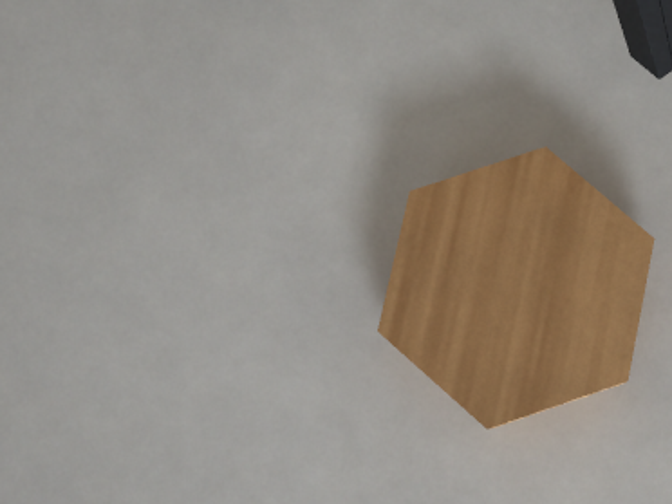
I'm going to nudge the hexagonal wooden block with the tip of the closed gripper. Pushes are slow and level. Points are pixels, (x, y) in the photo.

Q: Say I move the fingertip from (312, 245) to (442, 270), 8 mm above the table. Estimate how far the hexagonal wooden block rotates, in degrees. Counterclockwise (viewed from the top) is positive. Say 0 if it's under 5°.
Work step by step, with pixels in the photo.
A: In the photo, it goes mostly right.
The center of mass is at (518, 289).
The push's line passes through the center of mass.
Pushing right, through the center of mass, slides it with almost no turn.
Answer: 0
